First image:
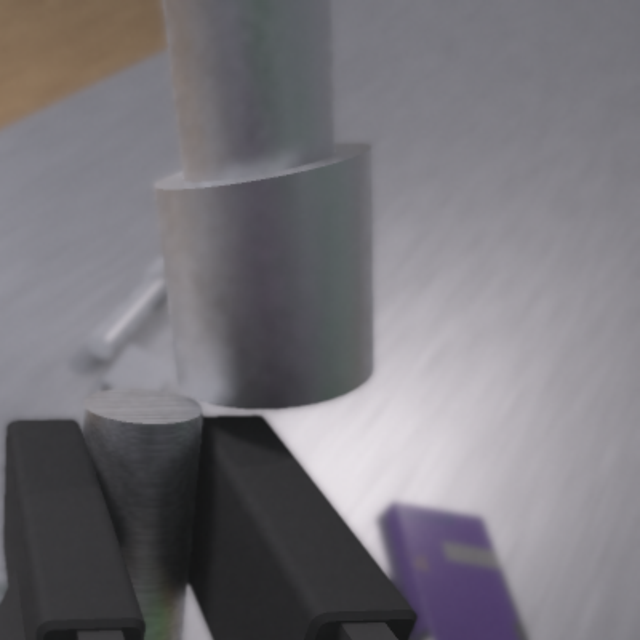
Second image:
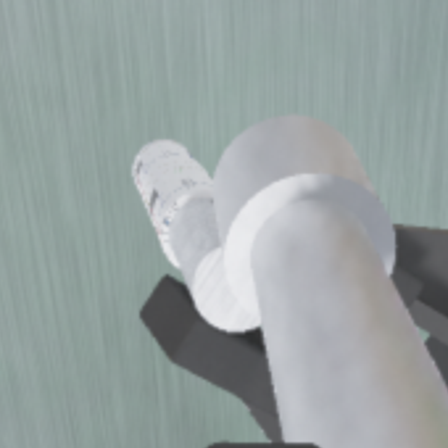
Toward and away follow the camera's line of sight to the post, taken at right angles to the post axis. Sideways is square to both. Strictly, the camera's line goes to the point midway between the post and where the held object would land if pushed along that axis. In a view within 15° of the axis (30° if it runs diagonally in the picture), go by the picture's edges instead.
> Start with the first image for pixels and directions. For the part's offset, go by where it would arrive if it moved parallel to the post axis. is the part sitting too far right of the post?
yes

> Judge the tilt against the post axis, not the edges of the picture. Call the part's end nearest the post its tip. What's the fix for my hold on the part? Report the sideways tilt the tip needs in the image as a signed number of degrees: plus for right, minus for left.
-9°

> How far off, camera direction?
8 mm too far from the camera.

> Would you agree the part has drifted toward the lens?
No

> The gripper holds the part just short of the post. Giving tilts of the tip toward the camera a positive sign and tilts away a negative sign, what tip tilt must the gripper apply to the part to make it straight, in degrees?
+8°

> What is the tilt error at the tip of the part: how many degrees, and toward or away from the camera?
8° away from the camera
